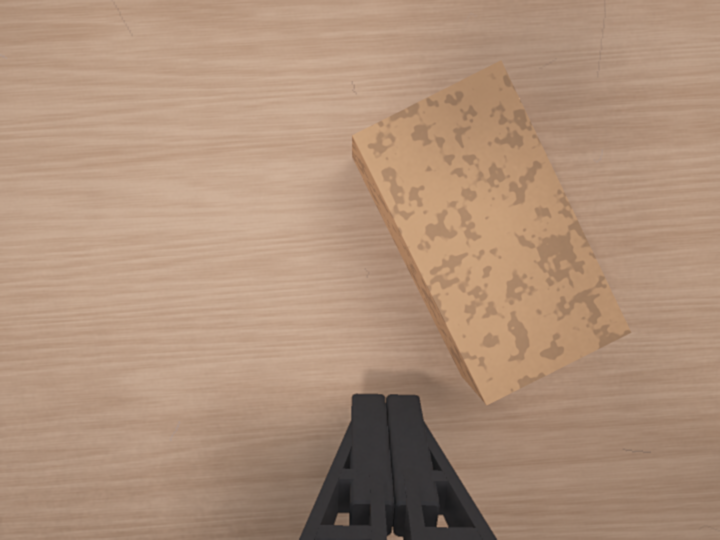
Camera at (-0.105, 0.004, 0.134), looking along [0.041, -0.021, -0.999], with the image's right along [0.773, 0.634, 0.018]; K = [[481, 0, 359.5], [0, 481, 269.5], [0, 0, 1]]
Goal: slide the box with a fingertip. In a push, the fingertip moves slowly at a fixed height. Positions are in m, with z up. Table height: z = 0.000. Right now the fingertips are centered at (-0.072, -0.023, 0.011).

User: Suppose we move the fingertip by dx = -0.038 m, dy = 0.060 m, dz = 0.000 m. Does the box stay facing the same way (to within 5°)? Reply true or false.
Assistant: false

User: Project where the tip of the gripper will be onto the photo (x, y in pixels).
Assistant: (418, 135)

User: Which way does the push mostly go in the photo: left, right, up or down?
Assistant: up

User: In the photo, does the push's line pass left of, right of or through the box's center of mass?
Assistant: Left of it
